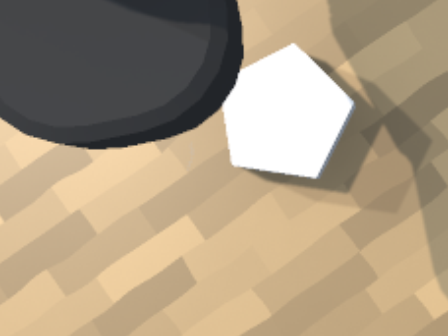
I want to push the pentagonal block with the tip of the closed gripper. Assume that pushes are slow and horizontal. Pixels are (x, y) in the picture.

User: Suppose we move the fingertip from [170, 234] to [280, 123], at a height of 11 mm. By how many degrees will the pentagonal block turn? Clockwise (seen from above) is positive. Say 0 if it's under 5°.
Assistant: 0
